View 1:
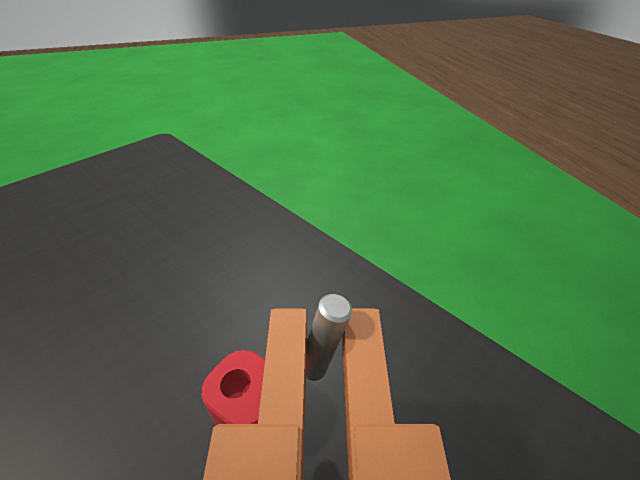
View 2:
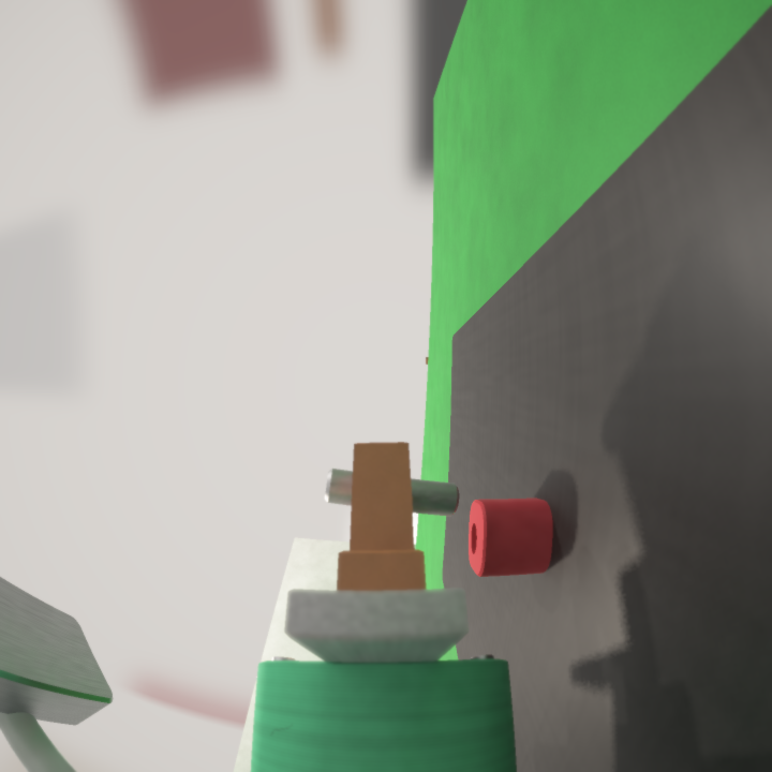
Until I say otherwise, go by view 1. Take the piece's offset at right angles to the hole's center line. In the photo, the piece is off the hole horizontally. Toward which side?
The right side
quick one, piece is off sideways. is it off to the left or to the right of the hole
to the right
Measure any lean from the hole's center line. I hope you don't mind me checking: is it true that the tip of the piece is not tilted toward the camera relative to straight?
Yes
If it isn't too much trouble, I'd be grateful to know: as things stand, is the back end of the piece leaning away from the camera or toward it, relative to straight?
Toward
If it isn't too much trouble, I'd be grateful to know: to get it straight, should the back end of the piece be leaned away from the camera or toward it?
Away
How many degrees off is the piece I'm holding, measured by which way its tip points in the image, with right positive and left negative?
-10.8°
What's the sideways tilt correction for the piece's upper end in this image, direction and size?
Left, 10.8°
